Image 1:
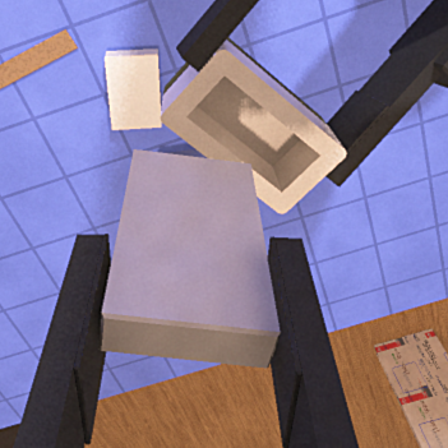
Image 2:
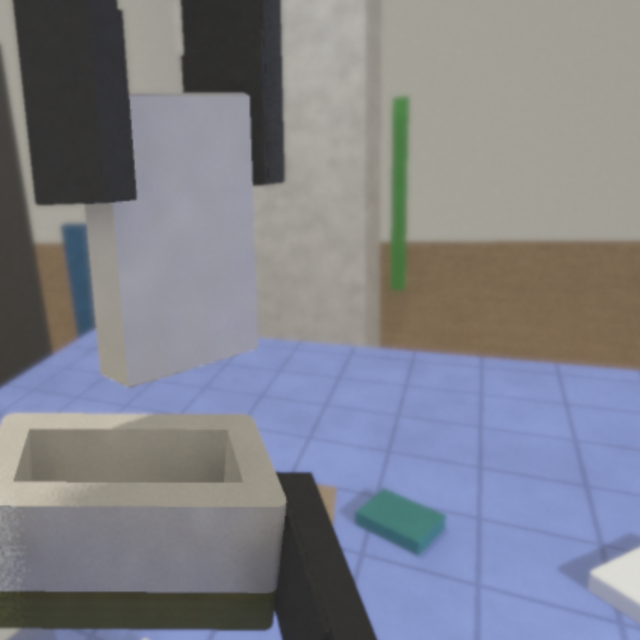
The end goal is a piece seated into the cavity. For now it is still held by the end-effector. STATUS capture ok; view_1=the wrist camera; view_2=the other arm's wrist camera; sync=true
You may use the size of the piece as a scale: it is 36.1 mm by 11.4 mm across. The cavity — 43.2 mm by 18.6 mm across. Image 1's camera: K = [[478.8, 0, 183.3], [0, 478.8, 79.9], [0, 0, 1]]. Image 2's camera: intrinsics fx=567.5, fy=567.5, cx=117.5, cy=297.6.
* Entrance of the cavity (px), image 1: (254, 136)
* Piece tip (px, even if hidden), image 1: (190, 170)
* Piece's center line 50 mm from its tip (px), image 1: (188, 311)
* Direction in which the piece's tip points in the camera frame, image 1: [0.02, -0.45, 0.90]
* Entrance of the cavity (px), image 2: (127, 453)
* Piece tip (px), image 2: (181, 363)
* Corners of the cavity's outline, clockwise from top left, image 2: (29, 428), (227, 429), (243, 483), (12, 482)
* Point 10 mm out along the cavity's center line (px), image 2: (127, 410)
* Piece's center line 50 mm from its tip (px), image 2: (167, 135)
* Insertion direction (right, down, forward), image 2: [0.01, 0.95, 0.32]
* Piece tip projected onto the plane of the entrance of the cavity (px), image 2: (180, 408)
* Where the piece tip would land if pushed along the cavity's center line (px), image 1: (189, 153)

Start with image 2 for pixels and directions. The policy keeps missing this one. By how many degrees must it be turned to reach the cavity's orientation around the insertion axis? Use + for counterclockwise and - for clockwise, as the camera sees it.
-33°

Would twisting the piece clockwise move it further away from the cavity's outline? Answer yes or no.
No

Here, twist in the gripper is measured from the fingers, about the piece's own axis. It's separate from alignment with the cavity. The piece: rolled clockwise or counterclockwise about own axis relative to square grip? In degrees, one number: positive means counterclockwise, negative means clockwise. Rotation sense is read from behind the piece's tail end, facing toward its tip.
-8

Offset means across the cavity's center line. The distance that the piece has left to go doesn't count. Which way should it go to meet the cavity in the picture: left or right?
Left

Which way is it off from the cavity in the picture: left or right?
Right

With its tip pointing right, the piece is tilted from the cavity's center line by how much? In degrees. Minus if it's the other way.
5

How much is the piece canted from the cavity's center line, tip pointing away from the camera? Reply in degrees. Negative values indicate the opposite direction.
-7

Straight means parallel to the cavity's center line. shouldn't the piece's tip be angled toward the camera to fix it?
no

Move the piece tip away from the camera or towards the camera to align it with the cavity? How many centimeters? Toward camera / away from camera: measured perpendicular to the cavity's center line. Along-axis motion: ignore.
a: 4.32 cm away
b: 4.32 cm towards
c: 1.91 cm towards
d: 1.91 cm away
c

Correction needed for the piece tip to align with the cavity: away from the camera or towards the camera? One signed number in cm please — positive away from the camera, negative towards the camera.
-1.91

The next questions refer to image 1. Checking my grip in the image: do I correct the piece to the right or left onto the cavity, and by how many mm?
Right, 22.0 mm
